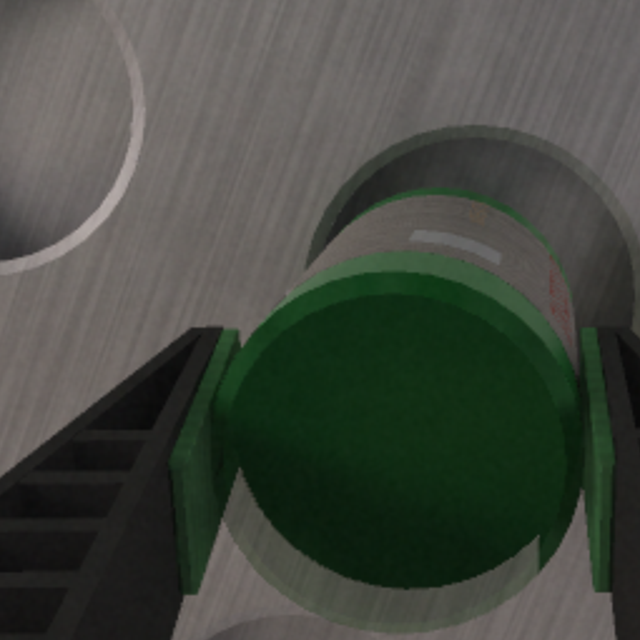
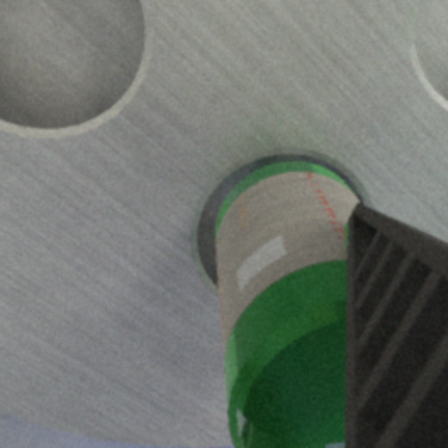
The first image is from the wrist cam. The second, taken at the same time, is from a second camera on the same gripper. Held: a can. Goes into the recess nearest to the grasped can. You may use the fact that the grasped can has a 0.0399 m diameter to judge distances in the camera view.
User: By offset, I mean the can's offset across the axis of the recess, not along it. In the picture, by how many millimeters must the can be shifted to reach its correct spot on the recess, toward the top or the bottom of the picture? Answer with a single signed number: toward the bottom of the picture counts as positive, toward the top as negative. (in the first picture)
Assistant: -2 mm

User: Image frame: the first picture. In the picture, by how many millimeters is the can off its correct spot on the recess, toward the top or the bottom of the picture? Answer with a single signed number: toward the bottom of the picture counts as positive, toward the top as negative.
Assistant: +2 mm
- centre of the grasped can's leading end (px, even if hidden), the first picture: (442, 315)
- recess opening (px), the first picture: (475, 296)
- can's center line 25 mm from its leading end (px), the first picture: (428, 356)
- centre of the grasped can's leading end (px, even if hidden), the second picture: (288, 228)
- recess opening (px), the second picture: (284, 237)
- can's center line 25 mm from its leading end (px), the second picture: (305, 274)
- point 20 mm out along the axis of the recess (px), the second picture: (296, 273)
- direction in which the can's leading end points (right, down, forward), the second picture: [-0.16, -0.35, 0.92]
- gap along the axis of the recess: 5 mm
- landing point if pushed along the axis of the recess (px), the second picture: (285, 221)
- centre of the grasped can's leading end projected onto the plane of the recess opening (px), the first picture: (444, 308)

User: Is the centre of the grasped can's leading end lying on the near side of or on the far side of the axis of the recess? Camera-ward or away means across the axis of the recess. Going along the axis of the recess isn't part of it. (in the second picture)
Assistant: near side
